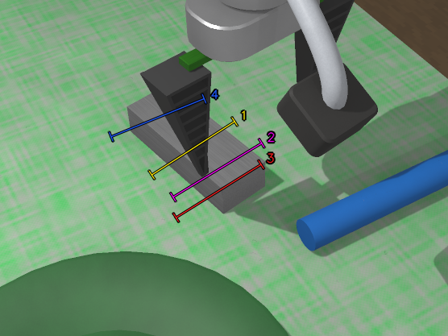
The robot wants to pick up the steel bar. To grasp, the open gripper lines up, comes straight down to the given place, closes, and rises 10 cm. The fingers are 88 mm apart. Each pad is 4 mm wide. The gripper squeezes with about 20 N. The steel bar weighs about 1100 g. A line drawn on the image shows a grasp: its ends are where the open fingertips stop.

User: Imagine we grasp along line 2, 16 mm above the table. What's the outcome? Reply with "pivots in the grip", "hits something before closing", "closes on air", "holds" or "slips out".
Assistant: pivots in the grip
